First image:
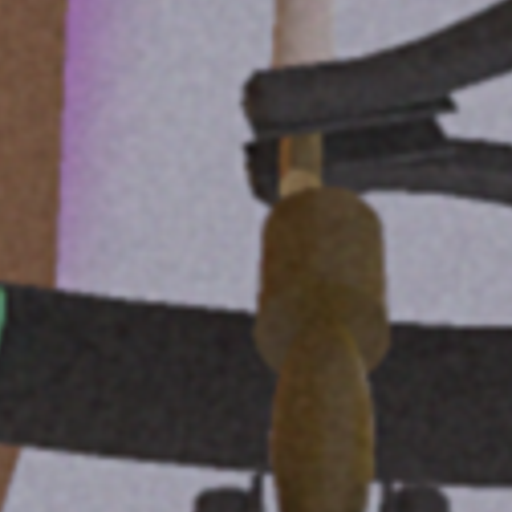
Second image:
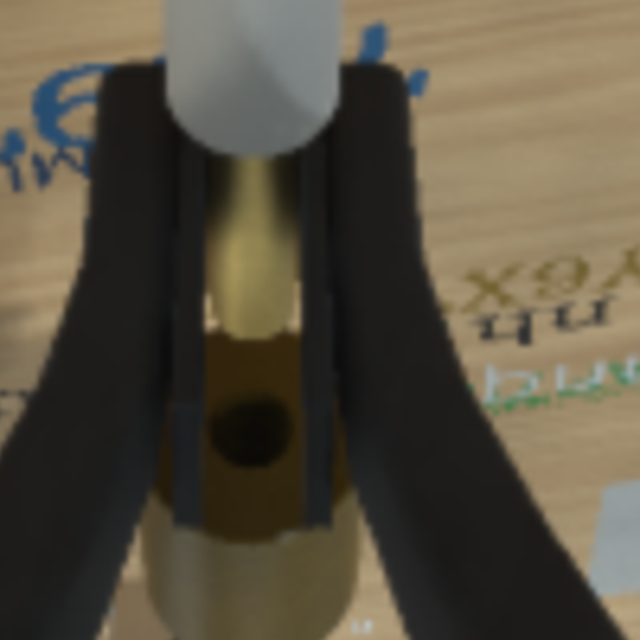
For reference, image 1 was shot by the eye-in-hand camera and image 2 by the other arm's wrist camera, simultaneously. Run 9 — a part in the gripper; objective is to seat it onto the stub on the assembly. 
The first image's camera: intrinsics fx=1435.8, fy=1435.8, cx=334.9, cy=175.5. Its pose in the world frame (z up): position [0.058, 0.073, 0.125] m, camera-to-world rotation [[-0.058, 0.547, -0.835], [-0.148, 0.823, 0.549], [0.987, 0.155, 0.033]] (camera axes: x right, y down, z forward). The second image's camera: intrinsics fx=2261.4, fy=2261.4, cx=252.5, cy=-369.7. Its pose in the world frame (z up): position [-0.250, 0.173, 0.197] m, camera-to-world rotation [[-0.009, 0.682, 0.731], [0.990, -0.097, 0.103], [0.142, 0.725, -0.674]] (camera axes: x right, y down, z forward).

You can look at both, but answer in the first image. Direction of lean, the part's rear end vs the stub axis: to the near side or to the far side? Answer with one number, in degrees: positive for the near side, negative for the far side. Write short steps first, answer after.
Leading end at [322, 235]
30 mm back along its center line: [322, 389]
If it were straight, that would be at [322, 389]
The difference has a component of 0.0 px to the far side
At about 6.5 px/mm, that's 0.0 / 6.5 = 0.0 mm
Its rear end leans asin(0.0 / 30) = 0° that way
=> 0

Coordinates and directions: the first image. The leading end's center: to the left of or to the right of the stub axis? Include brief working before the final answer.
Leading end at [322, 235], stub at [300, 188]
Gap along the axis ≈ 11.5 mm
Pushed straight on, it lands at [322, 187]
Its miss has a component of 22.3 px right
Scale that way ≈ 7.18 px/mm
Offset = 22.3 / 7.18 = 3.1 mm
=> right

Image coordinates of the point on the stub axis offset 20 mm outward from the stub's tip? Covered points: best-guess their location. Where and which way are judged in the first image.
[298, 276]

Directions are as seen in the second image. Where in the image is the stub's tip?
[252, 300]

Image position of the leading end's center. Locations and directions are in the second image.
[250, 427]

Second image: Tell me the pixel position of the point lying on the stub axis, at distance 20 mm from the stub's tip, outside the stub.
[252, 444]

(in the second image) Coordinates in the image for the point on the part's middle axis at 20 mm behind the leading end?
[251, 556]

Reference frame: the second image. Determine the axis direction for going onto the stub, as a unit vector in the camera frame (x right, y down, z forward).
[0.00, -0.73, -0.69]

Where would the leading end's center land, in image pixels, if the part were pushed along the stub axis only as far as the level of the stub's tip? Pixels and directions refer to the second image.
[250, 343]
